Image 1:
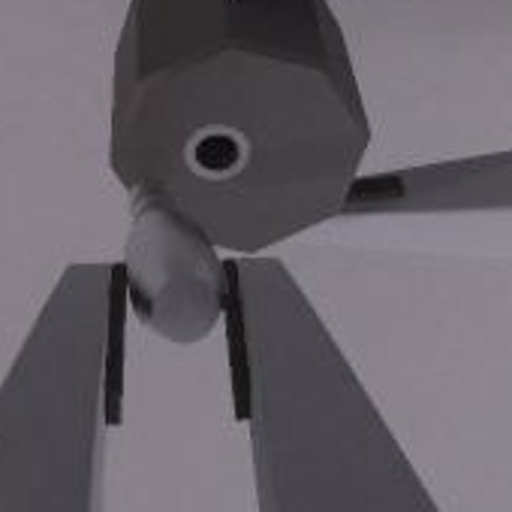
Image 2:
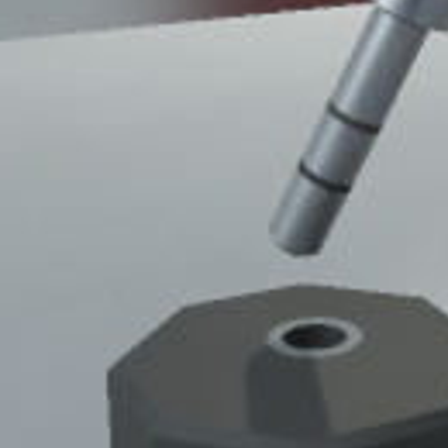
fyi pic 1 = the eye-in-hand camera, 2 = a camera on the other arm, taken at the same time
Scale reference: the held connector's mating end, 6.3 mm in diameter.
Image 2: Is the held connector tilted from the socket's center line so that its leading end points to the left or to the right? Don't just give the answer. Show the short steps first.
Leading end at [291, 245]
20 mm back along its center line: [367, 89]
If it were straight, that would be at [286, 67]
The difference has a component of 80.0 px to the right
At about 9.45 px/mm, that's 80.0 / 9.45 = 8.5 mm
Its rear end leans asin(8.5 / 20) = 25° that way, so its leading end points to the left
=> left

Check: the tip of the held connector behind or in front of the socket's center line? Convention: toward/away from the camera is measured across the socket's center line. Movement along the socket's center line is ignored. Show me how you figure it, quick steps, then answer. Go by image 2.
Image 2: leading end at [291, 245], socket at [315, 337]
Image 1: leading end at [148, 199], socket at [217, 152]
Let g be the gap along the axis, d the offset away from image 2's camera, and s the offset to the right in image 2
s ≈ -2.3 mm
In image 2 it looks 9.9 mm out along the axis: 0.92 g + 0.4 d = 9.9
In image 1 it looks -10.6 mm across the axis (right is positive): -1.0 d - 0.02 s = -10.6
Solving: g = 6.1 mm, d = 10.6 mm
=> behind

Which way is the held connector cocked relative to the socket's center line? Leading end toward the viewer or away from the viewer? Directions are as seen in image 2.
away

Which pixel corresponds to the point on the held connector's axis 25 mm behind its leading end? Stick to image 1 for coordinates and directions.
[163, 243]

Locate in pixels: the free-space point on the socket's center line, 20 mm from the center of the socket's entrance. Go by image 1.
[225, 242]

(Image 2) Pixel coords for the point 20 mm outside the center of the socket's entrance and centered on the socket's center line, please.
[310, 150]

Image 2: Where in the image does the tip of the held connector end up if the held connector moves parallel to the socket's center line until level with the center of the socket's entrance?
[292, 298]

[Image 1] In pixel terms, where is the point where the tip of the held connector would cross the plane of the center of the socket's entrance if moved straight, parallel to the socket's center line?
[148, 172]
